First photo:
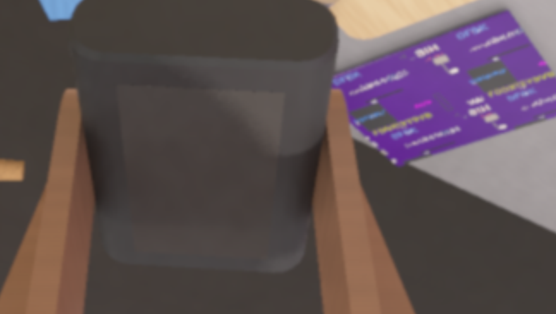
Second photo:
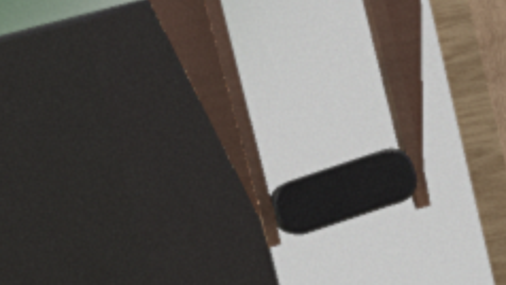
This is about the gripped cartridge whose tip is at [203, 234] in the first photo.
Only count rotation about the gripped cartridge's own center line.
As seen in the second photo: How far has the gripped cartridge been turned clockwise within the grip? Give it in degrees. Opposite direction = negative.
-4
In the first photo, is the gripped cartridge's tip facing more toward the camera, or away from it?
Away
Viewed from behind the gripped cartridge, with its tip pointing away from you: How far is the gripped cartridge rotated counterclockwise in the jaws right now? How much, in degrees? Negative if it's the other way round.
-4
